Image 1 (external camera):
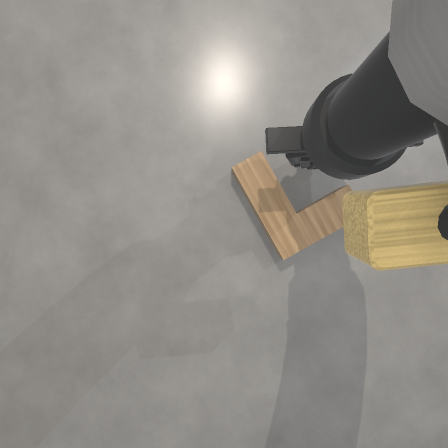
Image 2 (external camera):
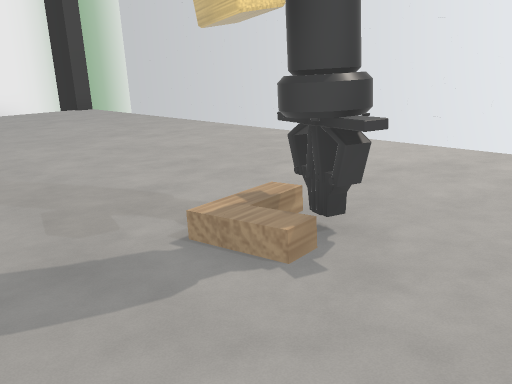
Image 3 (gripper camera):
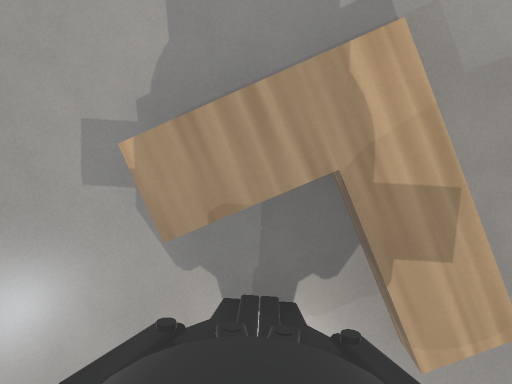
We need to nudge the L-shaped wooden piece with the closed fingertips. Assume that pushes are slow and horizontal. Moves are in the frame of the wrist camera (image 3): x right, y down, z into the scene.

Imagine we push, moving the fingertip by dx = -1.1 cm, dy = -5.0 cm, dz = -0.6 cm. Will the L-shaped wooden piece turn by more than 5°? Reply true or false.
true
